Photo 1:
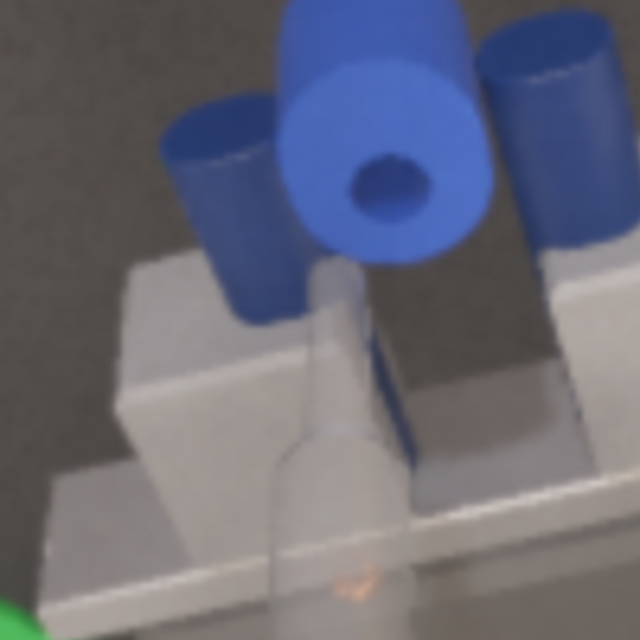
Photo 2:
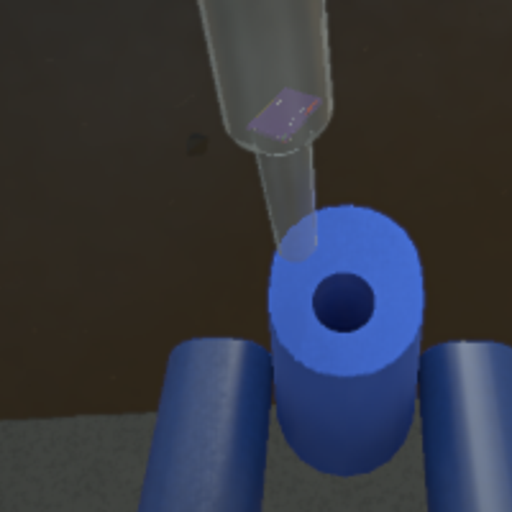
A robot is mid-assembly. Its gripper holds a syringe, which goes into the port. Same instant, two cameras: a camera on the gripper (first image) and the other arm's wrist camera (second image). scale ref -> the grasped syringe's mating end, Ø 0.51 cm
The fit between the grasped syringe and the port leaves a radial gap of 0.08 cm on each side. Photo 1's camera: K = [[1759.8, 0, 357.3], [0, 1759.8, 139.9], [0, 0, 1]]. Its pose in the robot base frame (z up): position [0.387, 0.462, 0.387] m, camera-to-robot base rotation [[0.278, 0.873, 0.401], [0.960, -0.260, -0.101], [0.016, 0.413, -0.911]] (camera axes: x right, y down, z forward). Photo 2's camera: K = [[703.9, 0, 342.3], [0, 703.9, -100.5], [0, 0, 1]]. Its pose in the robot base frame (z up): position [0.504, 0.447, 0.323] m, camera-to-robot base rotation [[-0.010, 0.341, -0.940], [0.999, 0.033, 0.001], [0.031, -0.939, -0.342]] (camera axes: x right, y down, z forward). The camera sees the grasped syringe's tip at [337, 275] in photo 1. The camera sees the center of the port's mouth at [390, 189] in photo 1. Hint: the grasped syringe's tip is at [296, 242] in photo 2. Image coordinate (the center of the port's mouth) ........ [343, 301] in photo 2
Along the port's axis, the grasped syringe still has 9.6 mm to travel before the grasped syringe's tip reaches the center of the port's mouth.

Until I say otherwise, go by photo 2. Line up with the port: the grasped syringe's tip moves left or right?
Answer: Right
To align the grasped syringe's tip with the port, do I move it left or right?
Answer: Right
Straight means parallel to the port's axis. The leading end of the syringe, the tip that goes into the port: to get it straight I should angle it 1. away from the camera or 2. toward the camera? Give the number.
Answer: 2
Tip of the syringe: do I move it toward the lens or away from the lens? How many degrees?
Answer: Toward the lens, 6°
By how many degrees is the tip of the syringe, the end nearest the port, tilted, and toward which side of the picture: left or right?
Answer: 3° to the right
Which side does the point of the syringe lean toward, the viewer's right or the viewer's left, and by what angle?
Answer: The viewer's right, 3°
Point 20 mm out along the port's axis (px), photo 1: [401, 343]
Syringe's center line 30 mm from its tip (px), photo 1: [340, 598]
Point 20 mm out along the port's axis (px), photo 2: [344, 166]
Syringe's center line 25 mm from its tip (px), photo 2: [272, 66]
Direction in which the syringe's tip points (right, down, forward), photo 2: [0.04, 0.83, 0.56]
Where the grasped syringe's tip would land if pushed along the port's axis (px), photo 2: [299, 303]
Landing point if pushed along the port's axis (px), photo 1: [336, 205]
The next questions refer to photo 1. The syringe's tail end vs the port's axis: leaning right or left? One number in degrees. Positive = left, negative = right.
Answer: 1
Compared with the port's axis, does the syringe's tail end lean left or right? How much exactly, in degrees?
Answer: Left, 1°
